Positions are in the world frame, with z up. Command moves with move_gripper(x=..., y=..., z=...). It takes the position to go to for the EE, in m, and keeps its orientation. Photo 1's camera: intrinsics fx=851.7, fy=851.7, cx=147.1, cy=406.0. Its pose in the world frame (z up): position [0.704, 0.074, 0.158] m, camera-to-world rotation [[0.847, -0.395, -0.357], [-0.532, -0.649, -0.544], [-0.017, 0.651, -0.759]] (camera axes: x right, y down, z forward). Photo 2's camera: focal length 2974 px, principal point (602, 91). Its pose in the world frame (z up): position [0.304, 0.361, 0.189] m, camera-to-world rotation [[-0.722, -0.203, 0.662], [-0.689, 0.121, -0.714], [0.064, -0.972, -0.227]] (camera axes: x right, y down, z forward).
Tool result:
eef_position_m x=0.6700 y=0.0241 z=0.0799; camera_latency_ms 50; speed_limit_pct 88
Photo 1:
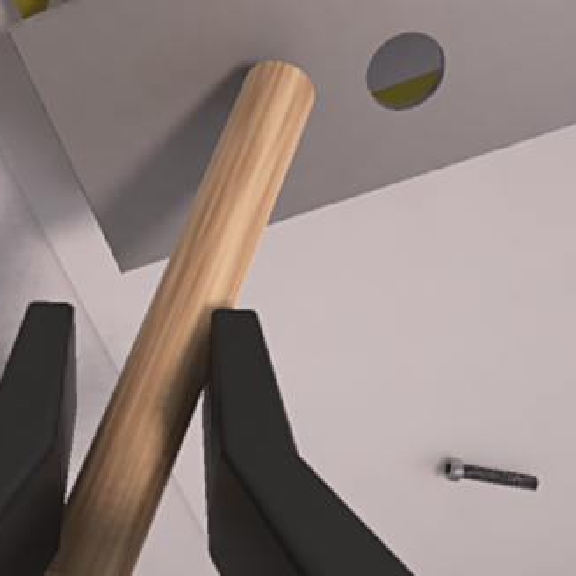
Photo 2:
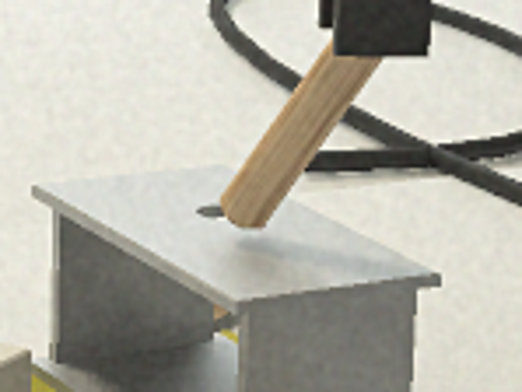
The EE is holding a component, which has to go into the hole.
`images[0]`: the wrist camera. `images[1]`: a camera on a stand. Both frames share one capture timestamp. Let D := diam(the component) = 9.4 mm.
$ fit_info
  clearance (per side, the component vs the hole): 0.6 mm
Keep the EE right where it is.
move_gripper(x=0.6700, y=0.0241, z=0.0799)

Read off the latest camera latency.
50 ms
